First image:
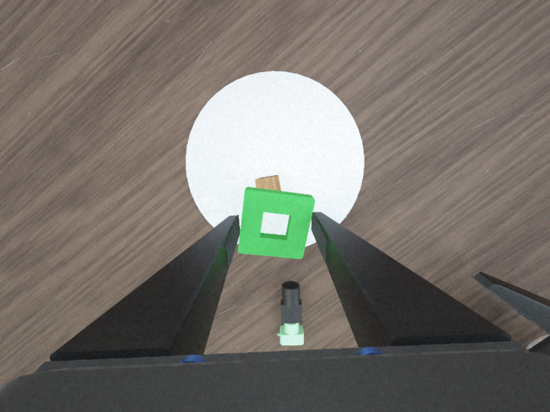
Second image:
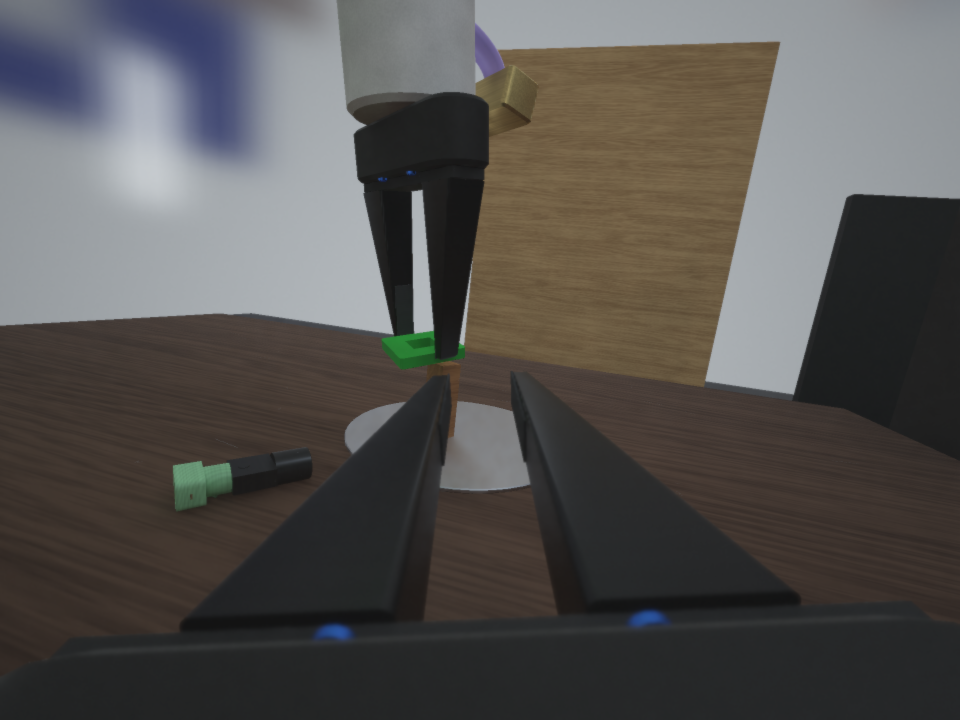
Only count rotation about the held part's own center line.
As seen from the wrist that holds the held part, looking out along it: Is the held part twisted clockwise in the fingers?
yes

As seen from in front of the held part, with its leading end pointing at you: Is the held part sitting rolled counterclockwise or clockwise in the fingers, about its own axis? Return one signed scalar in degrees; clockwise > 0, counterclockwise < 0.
-11

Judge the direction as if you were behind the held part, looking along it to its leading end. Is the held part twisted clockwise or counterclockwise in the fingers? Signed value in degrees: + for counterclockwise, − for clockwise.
-11
